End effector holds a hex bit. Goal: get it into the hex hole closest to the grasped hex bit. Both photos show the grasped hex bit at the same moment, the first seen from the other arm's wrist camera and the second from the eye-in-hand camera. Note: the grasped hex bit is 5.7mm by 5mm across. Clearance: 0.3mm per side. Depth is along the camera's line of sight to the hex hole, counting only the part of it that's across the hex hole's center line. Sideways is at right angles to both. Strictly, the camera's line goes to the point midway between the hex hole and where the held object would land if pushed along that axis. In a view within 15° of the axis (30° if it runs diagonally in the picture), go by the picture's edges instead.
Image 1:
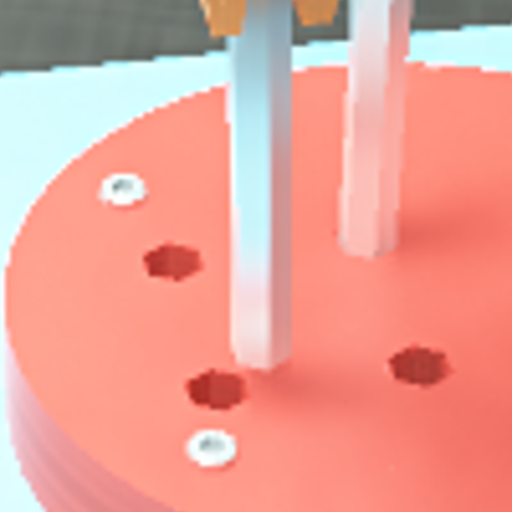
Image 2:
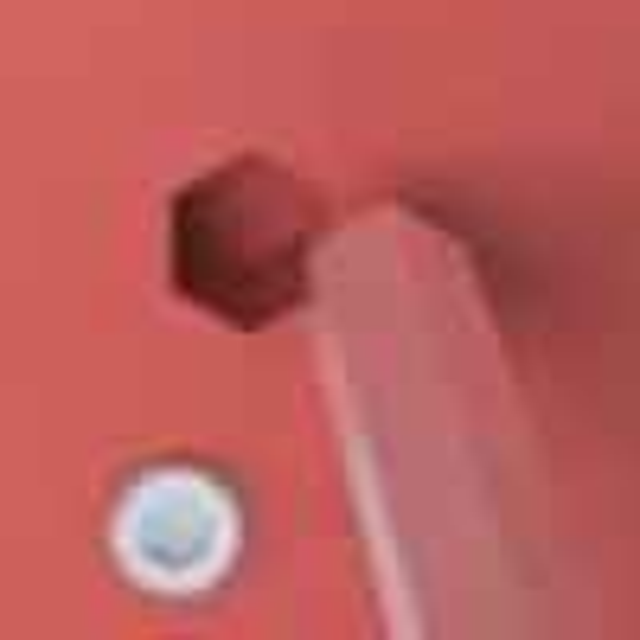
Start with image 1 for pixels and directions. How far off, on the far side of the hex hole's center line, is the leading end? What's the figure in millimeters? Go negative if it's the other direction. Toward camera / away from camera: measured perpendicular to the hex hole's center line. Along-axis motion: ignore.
0.6

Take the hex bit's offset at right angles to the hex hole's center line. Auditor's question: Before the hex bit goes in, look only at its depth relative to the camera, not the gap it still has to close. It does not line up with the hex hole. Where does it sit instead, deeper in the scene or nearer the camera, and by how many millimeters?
Deeper in the scene, 0.6 mm

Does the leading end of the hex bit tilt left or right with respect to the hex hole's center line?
Right

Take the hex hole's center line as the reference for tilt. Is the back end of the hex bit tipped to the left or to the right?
left

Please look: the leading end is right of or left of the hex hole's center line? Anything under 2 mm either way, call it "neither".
Right

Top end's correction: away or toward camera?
away

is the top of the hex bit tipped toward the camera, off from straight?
yes
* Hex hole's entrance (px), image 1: (217, 390)
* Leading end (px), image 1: (261, 353)
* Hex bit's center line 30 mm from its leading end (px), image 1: (260, 90)
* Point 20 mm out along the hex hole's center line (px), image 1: (222, 213)
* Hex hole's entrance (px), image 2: (251, 242)
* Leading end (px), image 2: (385, 283)
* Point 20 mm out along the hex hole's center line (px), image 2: (337, 433)
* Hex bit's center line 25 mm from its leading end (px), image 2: (483, 589)
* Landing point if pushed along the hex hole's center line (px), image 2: (367, 249)
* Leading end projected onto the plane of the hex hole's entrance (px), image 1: (259, 387)

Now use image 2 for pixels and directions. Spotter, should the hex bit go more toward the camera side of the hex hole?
Yes

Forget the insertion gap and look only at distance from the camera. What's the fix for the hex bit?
Move it toward the camera.
